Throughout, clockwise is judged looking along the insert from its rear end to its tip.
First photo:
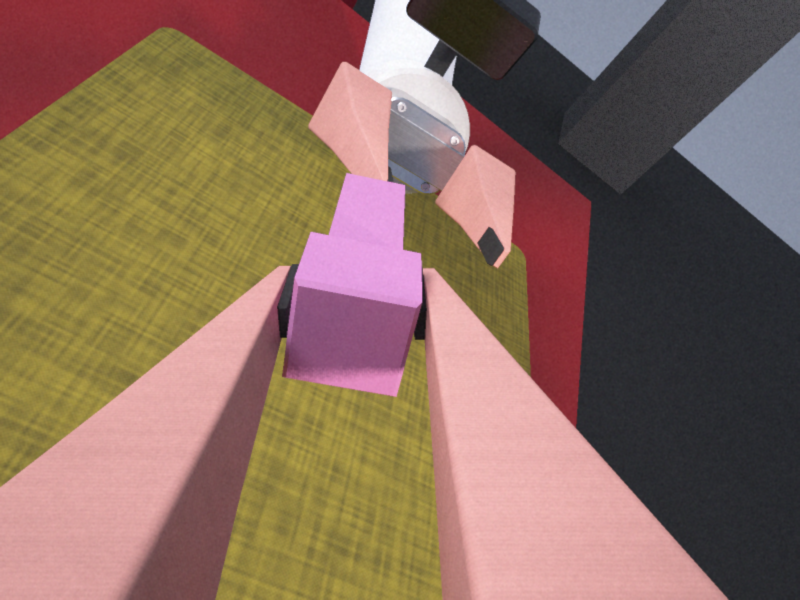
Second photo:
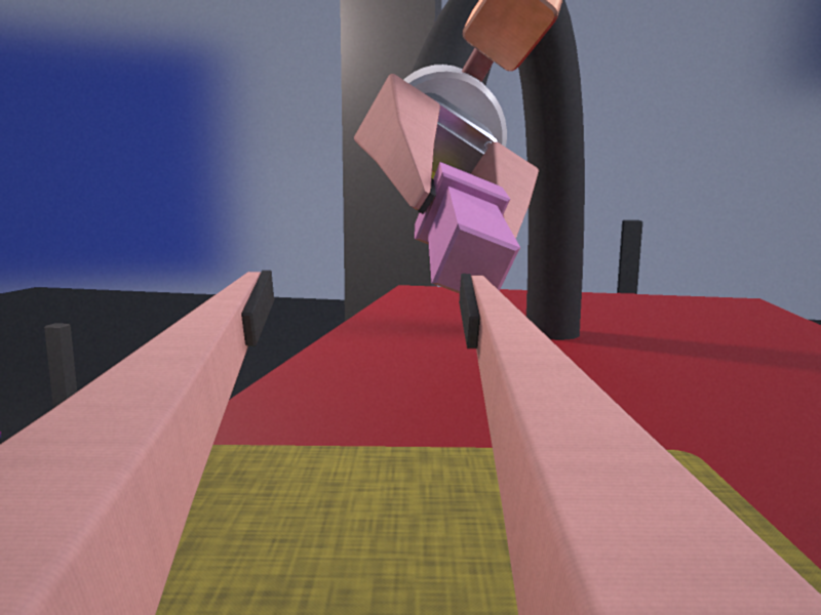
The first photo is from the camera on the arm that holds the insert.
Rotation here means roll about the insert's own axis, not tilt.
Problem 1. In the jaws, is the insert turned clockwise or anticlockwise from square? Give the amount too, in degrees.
Clockwise, 10°
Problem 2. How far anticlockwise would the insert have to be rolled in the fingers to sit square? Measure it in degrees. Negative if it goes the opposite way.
10
